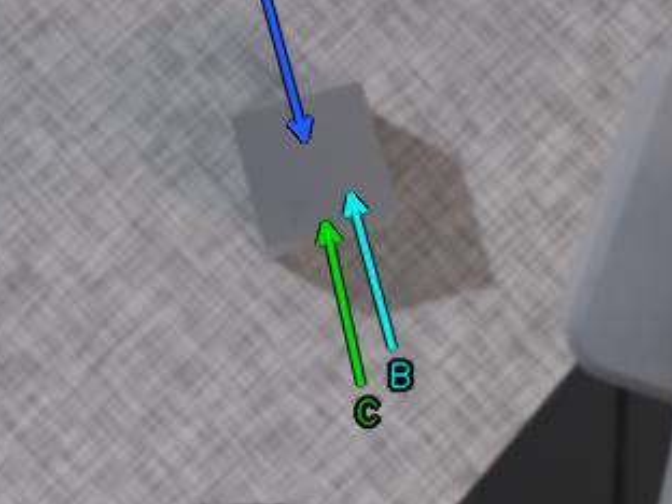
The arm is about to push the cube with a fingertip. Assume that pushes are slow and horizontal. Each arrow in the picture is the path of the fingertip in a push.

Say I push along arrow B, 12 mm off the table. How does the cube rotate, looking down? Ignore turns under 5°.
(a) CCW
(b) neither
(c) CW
a
